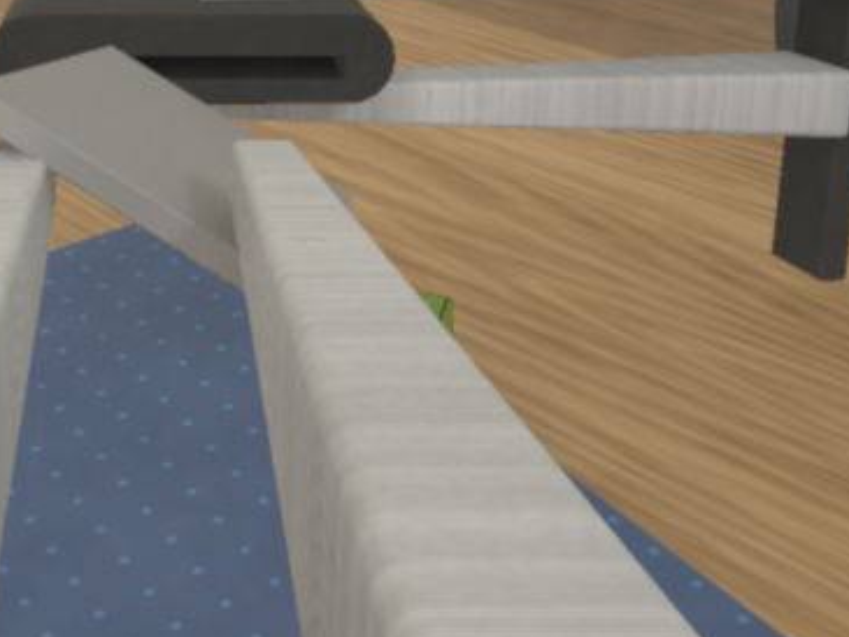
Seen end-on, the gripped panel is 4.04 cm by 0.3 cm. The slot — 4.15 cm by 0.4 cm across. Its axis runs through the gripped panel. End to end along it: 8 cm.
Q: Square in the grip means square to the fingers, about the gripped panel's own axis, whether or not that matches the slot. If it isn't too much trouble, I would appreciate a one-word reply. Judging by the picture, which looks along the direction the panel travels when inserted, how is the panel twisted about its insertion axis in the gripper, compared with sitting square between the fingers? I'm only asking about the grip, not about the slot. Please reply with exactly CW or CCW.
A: CW
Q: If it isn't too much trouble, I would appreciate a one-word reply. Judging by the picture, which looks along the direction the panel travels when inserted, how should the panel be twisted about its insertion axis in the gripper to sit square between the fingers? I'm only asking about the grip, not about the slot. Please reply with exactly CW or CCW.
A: CCW
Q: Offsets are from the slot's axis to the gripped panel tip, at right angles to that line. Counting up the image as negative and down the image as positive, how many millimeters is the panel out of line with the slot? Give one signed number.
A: +1.7 mm
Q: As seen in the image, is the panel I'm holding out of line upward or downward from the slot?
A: downward
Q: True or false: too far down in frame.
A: True
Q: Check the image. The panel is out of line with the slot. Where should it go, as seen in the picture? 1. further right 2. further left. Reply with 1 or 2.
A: 1
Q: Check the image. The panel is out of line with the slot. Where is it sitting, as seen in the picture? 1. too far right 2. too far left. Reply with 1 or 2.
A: 2
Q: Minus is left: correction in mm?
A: 1.3 mm
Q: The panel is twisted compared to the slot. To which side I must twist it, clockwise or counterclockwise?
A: Counterclockwise
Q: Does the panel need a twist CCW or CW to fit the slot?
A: It needs a 31° twist CCW.
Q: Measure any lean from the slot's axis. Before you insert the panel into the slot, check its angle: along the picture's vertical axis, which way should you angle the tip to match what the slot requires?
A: Up
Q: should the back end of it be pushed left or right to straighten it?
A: right
